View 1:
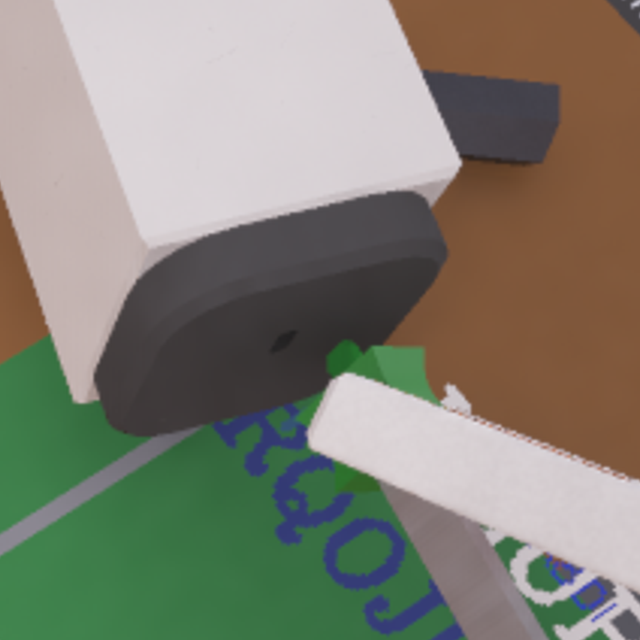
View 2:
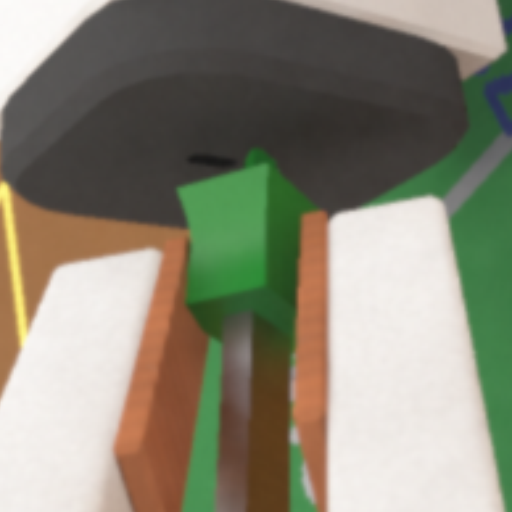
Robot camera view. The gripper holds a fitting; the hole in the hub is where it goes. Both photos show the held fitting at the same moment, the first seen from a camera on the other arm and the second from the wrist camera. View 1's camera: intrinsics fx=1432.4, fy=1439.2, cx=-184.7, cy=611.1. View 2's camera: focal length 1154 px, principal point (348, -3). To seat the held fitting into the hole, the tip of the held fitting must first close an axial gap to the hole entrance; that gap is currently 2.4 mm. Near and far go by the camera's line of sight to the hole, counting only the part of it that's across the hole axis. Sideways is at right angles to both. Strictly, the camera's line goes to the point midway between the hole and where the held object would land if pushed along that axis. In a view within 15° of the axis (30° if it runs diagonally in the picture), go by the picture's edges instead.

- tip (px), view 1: (337, 349)

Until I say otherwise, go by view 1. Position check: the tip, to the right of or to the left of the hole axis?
right

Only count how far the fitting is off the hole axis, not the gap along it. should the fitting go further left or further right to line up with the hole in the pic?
further left
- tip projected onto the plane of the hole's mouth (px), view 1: (331, 333)
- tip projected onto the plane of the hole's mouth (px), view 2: (261, 136)
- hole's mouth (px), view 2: (212, 161)
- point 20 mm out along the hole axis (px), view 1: (333, 470)

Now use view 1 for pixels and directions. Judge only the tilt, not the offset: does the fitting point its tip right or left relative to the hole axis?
left

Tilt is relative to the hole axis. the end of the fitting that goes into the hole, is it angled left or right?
left

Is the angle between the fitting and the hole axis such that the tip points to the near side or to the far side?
far side
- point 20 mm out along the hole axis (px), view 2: (224, 340)
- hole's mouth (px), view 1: (283, 341)

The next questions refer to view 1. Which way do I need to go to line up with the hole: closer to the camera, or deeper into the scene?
Closer to the camera.
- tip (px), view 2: (262, 157)
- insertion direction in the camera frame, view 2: [-0.12, -0.86, 0.50]

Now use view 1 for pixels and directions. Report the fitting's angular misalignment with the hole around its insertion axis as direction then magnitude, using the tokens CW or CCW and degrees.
CW 27

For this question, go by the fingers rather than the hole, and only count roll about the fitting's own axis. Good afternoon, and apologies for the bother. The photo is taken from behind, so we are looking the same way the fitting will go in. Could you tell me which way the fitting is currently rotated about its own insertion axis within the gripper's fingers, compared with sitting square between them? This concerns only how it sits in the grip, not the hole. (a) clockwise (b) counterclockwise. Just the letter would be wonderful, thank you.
b

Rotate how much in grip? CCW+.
-17°
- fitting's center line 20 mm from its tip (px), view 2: (258, 336)
